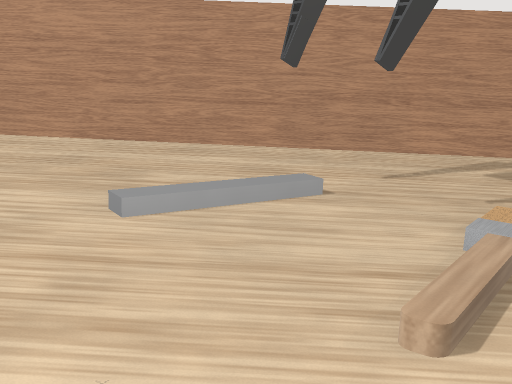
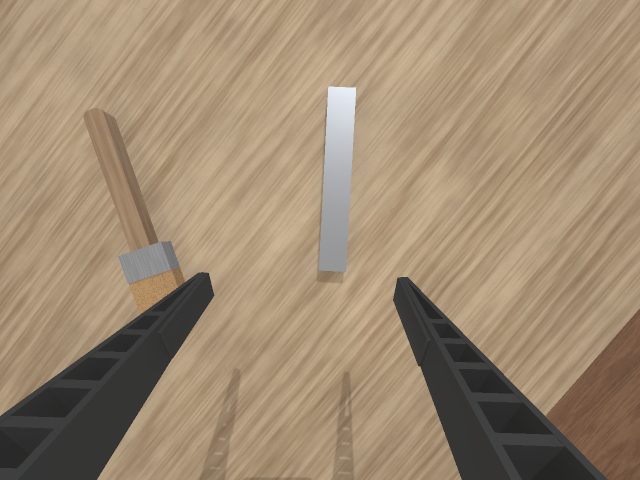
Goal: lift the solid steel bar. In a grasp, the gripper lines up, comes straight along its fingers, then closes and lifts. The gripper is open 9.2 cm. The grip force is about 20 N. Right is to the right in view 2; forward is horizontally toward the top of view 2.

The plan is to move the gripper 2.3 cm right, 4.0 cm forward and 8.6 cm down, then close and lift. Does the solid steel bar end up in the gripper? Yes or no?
Yes
